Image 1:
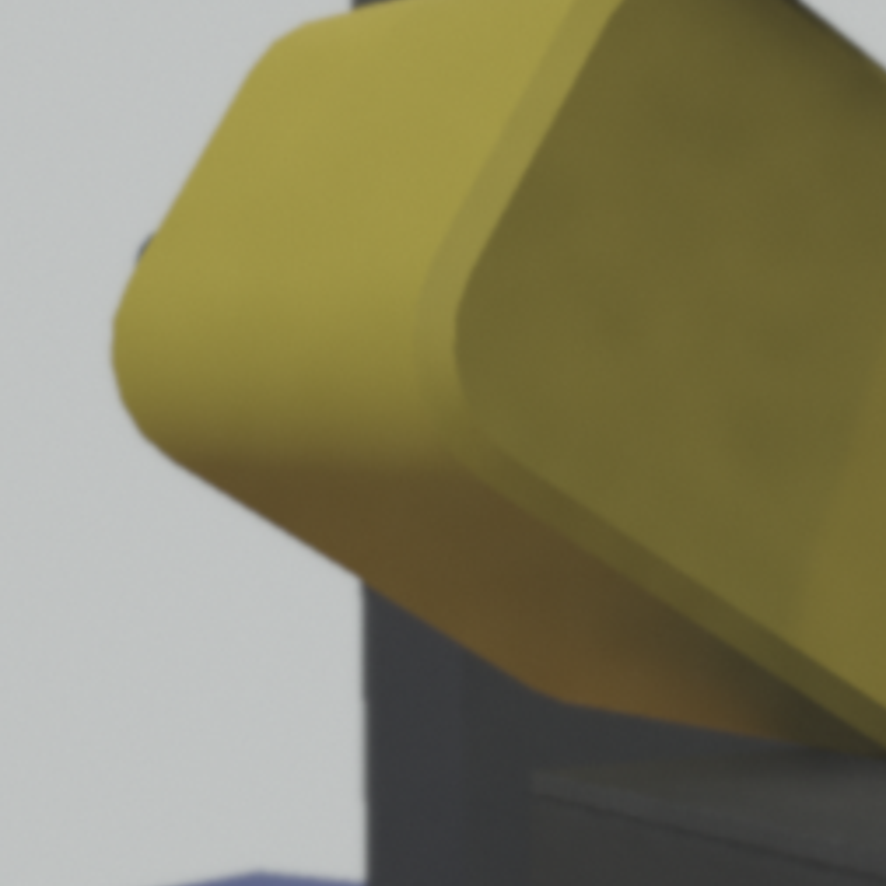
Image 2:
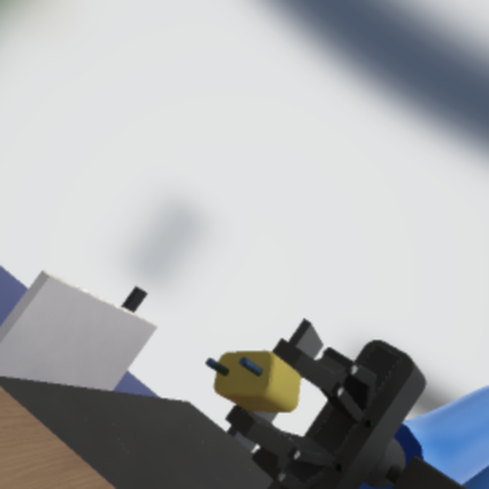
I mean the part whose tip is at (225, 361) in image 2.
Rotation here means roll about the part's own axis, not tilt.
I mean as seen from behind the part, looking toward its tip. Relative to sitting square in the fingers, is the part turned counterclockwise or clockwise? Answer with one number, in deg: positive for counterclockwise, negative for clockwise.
-32

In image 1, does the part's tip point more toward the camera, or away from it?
Away

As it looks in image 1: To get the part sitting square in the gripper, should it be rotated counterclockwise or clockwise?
Counterclockwise

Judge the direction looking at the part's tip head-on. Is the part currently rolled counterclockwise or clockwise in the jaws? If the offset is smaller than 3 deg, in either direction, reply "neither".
Counterclockwise
